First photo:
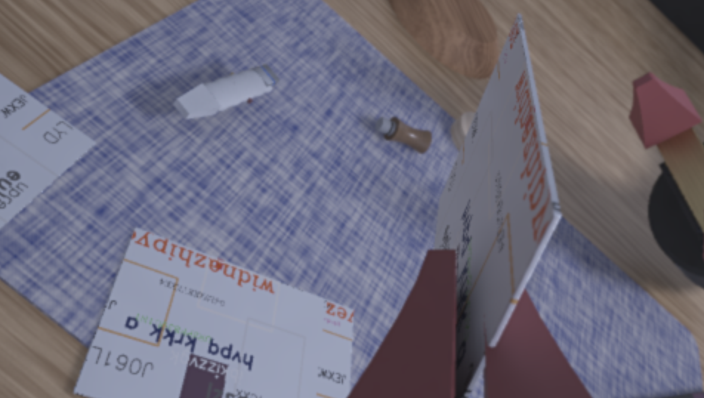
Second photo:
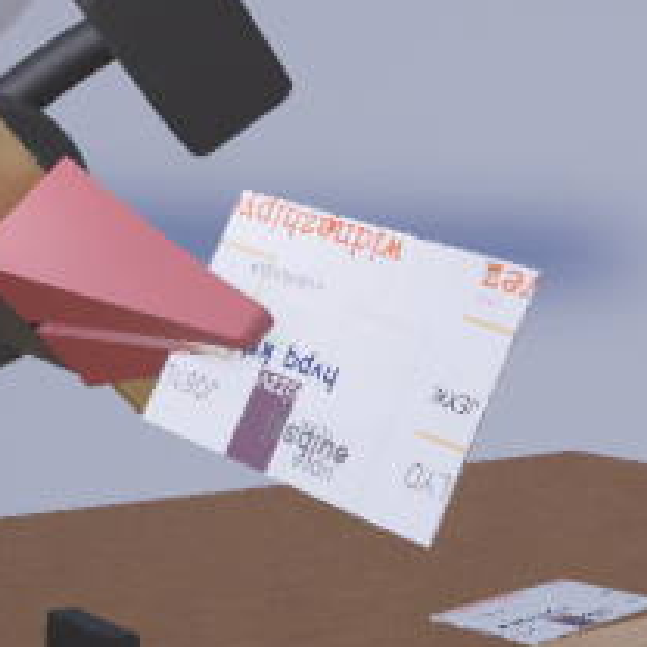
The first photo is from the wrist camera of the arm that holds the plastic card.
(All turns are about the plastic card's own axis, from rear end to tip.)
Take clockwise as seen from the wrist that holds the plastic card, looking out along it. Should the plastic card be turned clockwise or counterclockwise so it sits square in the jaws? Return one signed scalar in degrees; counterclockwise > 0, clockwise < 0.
+21
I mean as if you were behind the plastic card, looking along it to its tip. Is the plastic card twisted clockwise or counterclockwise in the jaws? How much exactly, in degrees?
clockwise, 21°
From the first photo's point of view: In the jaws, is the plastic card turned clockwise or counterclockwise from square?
clockwise
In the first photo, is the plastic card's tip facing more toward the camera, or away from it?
away
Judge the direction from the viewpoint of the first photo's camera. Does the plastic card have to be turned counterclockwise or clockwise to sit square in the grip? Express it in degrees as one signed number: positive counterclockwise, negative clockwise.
+21
